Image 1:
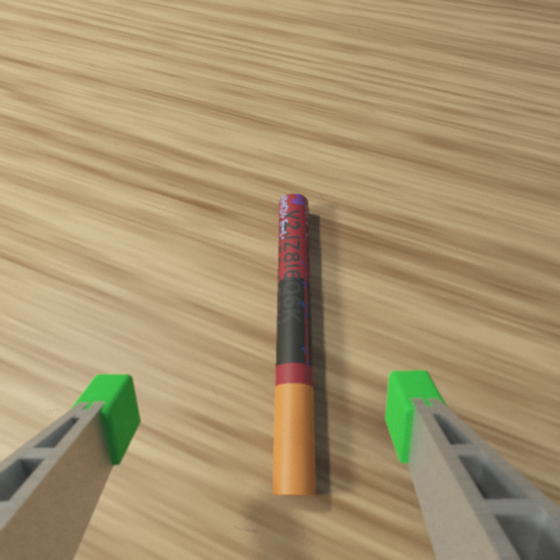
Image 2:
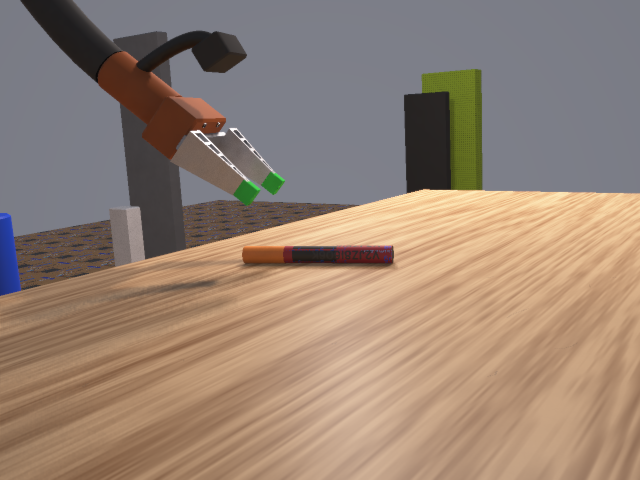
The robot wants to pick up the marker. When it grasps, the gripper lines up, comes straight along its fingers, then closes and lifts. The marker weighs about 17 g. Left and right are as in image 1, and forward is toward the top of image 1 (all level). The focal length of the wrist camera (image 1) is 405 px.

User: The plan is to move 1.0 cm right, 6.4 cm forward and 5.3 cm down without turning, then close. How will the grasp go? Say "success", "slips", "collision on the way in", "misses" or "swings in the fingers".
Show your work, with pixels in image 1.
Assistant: Open fingertips: (220, 285) and (368, 283)
Their height above the table: 1.2 cm
Way in: clear.
The fingers overlap it by 1.4 cm from their tips.
Width at the pads: 1.5 cm
Once gripped, the pads press on it head-on.
Weight: about 17 g
Center of mass: (294, 323)
The pads can hold that.
Answer: success

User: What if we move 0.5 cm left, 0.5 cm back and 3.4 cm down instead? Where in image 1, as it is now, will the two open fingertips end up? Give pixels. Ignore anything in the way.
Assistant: (154, 434) and (355, 432)

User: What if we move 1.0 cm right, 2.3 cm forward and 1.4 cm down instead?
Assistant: (192, 340) and (399, 337)

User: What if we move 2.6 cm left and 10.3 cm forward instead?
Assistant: (118, 141) and (289, 136)

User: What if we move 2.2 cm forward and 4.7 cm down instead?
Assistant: (185, 370) and (356, 368)

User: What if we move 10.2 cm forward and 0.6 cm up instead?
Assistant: (176, 129) and (356, 124)
